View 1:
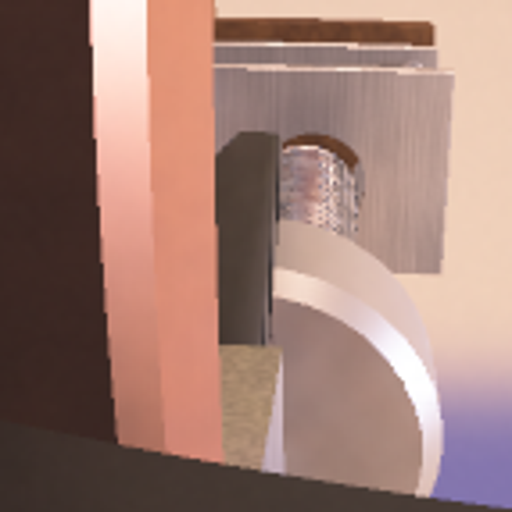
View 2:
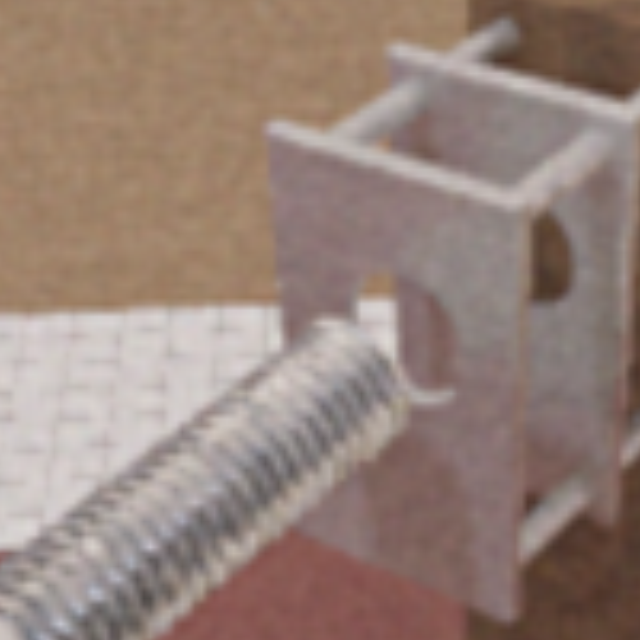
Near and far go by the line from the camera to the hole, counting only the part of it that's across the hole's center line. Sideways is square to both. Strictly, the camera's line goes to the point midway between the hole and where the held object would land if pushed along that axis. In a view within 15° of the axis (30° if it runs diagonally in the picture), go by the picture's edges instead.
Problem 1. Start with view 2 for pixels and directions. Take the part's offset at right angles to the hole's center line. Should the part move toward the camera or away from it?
toward
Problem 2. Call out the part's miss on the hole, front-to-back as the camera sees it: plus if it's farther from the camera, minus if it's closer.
+1.7 mm
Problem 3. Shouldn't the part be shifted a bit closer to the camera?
Yes
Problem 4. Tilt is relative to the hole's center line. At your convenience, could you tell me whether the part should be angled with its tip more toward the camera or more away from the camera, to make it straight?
Away
